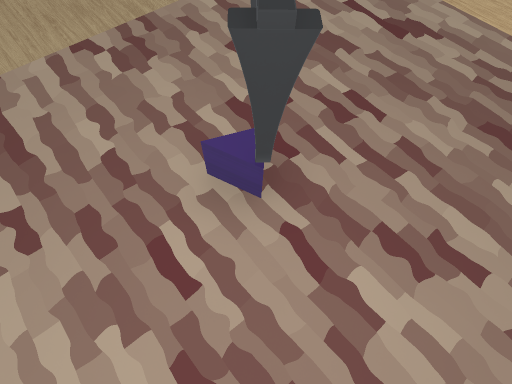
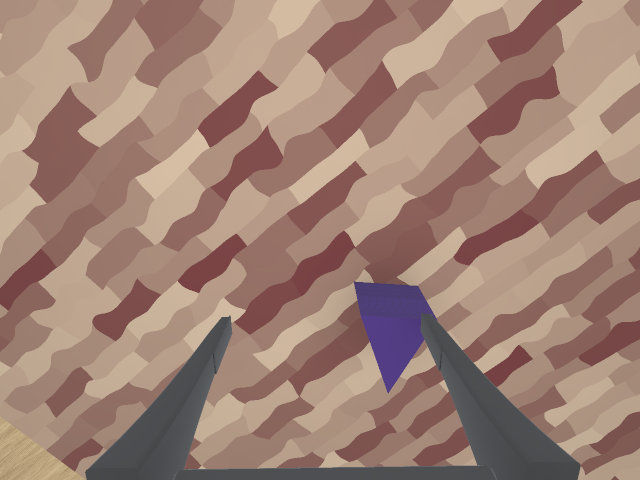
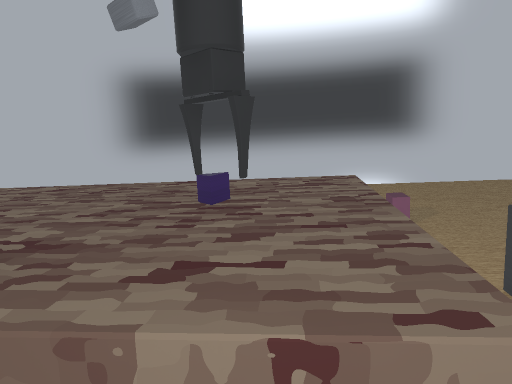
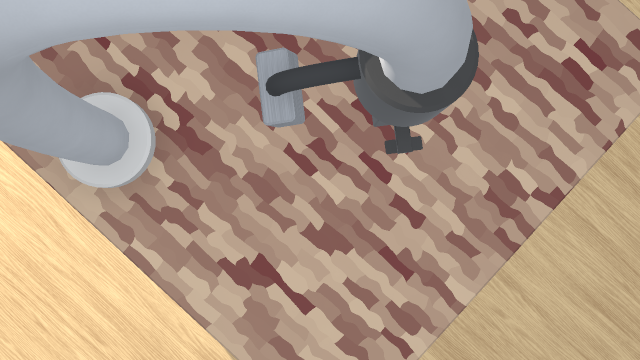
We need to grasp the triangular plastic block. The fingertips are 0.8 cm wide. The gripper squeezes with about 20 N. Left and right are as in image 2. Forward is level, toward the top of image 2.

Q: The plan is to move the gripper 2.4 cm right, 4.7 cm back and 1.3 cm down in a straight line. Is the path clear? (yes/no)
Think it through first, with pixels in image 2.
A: Path of the gripper's tip: (326, 323) to (375, 396)
Height above the table: 3.5 cm to 2.2 cm
After 0.1 cm, a finger hits the triangular plastic block at (422, 319).
Answer: no
